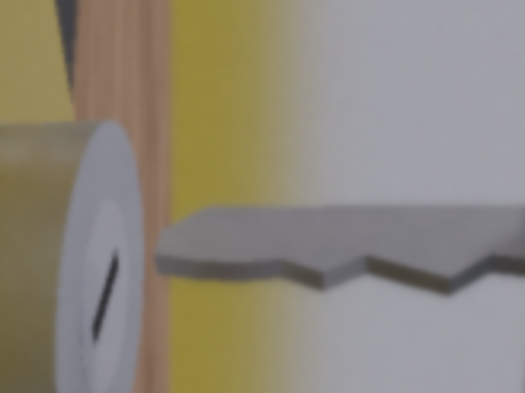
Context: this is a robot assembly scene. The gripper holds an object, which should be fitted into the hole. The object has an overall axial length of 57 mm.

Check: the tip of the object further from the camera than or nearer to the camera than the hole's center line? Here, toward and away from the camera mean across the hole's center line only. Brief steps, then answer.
Leading end at [157, 252], hole at [105, 296]
Gap along the axis ≈ 5.0 mm
Pushed straight in, it lands at [85, 255]
Its miss has a component of 22.0 px nearer to the camera
Scale that way ≈ 3.35 px/mm
Offset = 22.0 / 3.35 = 6.6 mm
Final answer: nearer
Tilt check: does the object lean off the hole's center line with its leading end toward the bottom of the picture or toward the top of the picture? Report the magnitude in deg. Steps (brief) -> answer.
Leading end at [157, 252]
20 mm back along its center line: [435, 250]
If it were straight, that would be at [435, 239]
The difference has a component of 10.7 px toward the bottom of the picture
At about 13.88 px/mm, that's 10.7 / 13.88 = 0.8 mm
Its tail end leans asin(0.8 / 20) = 2° that way, so its leading end points toward the top of the picture
Final answer: up, 2°
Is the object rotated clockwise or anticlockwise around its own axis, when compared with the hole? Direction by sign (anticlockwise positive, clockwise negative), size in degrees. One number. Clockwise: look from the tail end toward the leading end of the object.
-3
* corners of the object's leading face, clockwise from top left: [160, 230], [161, 251], [154, 274], [153, 253]
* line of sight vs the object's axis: 81°
